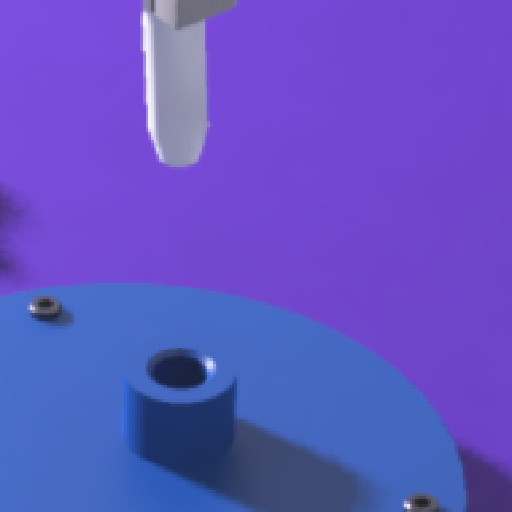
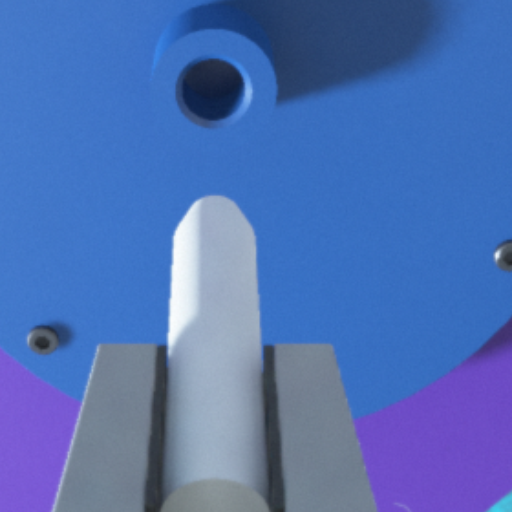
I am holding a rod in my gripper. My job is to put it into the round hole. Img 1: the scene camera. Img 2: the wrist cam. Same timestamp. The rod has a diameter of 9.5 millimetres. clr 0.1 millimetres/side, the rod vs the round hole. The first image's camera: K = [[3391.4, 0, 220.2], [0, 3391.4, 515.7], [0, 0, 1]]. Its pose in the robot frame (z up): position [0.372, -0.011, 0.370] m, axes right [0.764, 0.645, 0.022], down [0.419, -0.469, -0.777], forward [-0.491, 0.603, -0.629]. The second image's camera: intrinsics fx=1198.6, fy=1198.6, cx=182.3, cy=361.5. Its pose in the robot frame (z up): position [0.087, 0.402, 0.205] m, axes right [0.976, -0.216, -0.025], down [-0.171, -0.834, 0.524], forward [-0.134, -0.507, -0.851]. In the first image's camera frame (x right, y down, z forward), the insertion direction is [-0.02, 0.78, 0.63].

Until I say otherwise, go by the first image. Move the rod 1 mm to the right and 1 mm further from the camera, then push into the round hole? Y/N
No. Swing the rod's tail end 3 deg to the right and 2 deg further from the camera, pivoting on its tip. Then make that move, and guide it straight in.

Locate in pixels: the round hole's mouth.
(180, 368)

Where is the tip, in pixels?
(179, 155)

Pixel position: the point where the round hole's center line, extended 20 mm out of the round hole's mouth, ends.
(182, 271)

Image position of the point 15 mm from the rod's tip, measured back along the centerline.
(176, 77)

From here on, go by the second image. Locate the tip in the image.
(214, 219)

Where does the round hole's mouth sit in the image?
(213, 92)

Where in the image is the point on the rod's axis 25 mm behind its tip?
(214, 334)

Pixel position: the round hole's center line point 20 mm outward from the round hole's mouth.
(213, 140)

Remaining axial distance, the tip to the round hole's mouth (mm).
43 mm

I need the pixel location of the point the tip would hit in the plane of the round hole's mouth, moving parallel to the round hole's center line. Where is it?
(215, 99)

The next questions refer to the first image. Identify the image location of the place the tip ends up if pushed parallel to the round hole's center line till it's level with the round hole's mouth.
(176, 371)
